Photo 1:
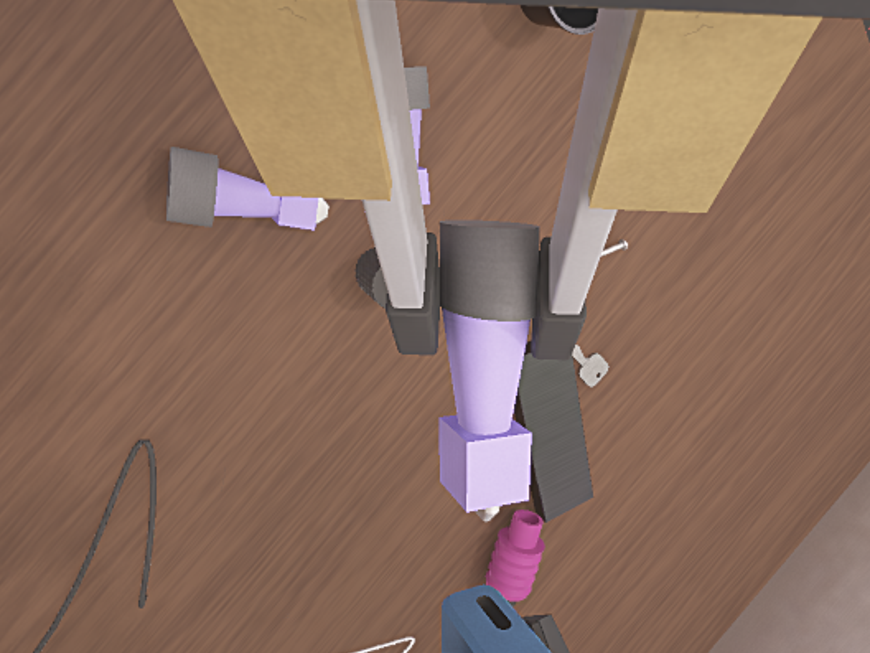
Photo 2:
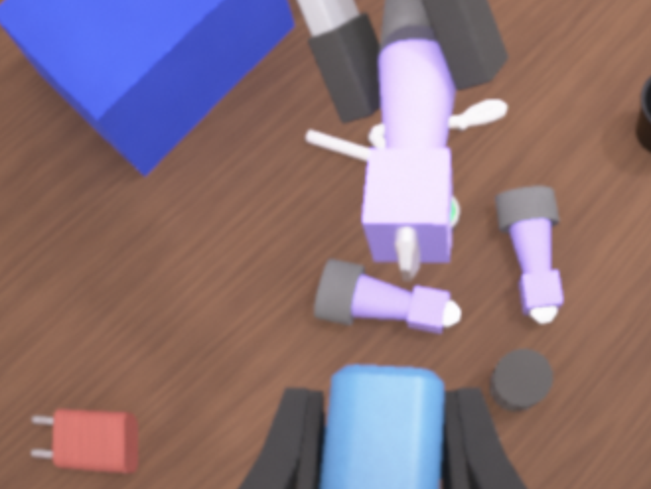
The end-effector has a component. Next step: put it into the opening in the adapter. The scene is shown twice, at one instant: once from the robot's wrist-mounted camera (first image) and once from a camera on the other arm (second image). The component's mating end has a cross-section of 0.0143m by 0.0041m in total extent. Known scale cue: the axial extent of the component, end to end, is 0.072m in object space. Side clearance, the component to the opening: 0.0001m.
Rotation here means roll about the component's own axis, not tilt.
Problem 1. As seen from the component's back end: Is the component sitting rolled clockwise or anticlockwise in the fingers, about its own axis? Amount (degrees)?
Anticlockwise, 24.5°
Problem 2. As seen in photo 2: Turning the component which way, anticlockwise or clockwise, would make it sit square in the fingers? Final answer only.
Anticlockwise
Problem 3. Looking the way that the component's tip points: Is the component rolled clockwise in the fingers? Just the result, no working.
No
